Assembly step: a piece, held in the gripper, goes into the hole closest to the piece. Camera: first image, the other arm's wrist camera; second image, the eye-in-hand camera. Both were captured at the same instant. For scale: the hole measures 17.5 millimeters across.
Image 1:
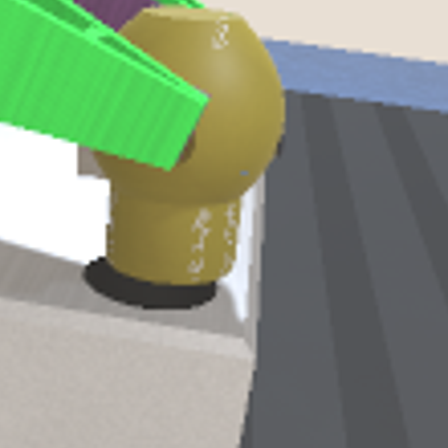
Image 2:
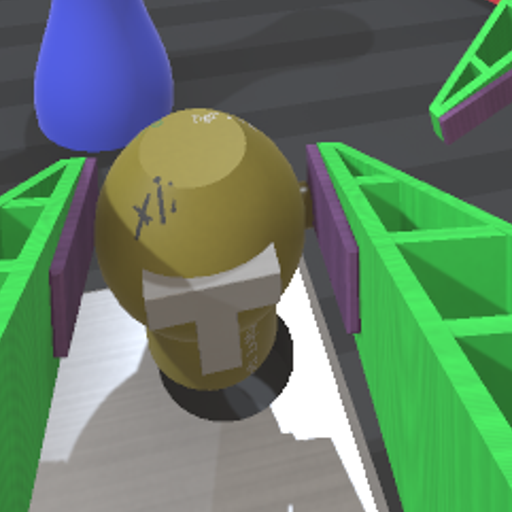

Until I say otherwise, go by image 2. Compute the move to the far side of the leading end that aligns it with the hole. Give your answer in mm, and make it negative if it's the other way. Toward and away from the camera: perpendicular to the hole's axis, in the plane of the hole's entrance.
-1.9
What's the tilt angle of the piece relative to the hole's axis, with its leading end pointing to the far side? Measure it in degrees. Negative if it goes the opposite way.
3
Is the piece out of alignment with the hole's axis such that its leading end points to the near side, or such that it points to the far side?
Far side
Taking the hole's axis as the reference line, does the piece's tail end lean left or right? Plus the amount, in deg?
Left, 3°
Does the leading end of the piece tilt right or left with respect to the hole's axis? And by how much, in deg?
Right, 3°
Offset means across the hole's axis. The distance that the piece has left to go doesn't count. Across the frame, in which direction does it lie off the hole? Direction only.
left
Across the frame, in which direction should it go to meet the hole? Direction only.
right
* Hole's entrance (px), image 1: [149, 279]
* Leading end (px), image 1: [169, 262]
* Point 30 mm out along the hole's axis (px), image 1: [182, 47]
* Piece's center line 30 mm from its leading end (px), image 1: [191, 24]
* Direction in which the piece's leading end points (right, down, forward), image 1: [-0.07, 0.93, 0.37]
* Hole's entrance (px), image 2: [226, 351]
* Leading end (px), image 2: [212, 326]
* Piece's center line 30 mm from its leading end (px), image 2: [193, 154]
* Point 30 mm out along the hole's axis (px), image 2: [222, 168]
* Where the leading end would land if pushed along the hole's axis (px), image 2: [213, 339]
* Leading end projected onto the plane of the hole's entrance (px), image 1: [166, 278]
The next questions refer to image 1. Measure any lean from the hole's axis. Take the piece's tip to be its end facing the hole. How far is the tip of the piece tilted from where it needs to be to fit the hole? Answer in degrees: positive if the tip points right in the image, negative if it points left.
+3°
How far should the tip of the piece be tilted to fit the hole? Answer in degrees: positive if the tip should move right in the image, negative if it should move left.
-3°
